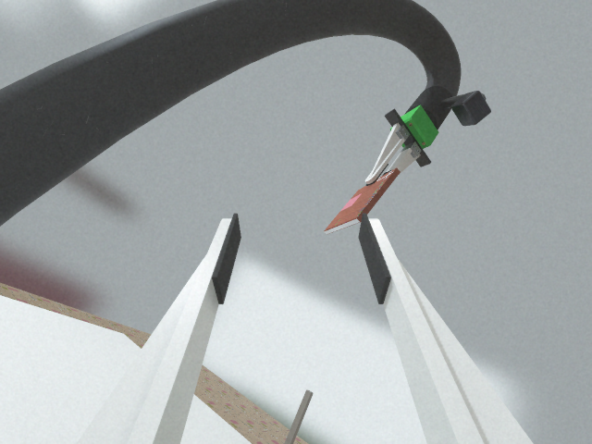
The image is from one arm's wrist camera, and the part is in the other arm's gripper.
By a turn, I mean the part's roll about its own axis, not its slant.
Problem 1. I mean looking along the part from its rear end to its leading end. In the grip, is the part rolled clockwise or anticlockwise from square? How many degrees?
Clockwise, 9.0°
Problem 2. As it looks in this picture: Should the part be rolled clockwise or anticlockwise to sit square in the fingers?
Clockwise
